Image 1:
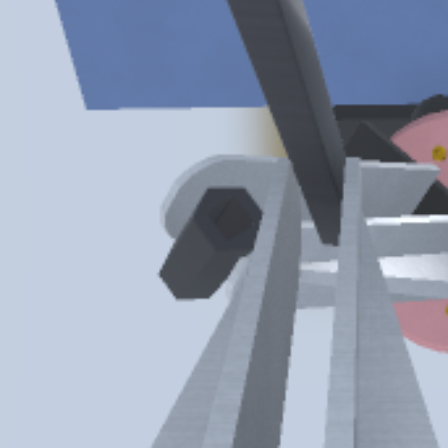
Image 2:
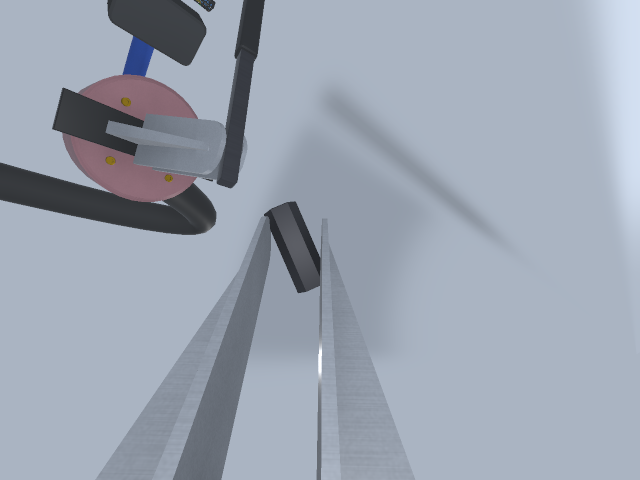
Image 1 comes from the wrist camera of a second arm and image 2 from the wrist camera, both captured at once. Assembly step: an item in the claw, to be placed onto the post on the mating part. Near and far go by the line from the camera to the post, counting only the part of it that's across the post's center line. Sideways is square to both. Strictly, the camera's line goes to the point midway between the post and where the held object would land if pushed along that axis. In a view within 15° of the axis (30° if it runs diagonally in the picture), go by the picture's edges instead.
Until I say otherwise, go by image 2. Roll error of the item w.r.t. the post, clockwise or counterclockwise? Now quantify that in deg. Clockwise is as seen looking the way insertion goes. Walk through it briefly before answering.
Across its leading end, its midline runs from x=264, y=213 to x=294, y=201
Matched to the post, that would run from x=266, y=211 to x=292, y=203
So it's rolled about 35° counterclockwise
Answer: 35° counterclockwise

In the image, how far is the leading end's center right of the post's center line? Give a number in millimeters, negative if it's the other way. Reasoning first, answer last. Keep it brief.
Leading end at x=279, y=207, post at x=226, y=184
Gap along the axis ≈ 3.4 mm
Pushed straight on, it lands at x=280, y=200
Its miss has a component of 55.0 px right
Scale that way ≈ 2.54 px/mm
Offset = 55.0 / 2.54 = 21.7 mm
Answer: 21.7

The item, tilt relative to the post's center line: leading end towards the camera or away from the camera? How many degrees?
13° towards

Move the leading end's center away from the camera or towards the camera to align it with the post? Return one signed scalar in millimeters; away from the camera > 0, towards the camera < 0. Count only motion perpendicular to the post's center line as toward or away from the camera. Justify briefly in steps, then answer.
Image 2: leading end at x=279, y=207, post at x=226, y=184
Image 1: leading end at x=230, y=218, post at x=343, y=232
Let g be the gap along the axis, d the offset away from image 2's camera, and s the offset to the right in image 2
s ≈ 21.6 mm
In image 2 it looks 5.4 mm out along the axis: 0.88 g + 0.47 d - 0.05 s = 5.4
In image 1 it looks -19.1 mm across the axis (right is positive): -0.79 d - 0.62 s = -19.1
Solving: g = 3.5 mm, d = 7.2 mm
Answer: -7.2
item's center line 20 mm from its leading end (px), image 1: x=206, y=250
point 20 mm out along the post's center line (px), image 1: x=358, y=279
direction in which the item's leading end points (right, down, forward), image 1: [0.42, -0.34, -0.84]
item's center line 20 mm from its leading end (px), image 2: x=298, y=251
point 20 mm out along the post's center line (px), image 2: x=219, y=232
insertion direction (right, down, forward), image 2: [0.03, -0.94, 0.33]
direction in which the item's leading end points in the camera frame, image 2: [-0.40, -0.92, 0.00]
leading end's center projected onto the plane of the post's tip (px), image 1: x=225, y=209

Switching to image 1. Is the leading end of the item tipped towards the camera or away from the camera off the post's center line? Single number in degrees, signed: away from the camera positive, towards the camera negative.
-21

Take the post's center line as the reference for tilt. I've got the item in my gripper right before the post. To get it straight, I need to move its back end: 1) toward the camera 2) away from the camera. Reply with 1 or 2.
1
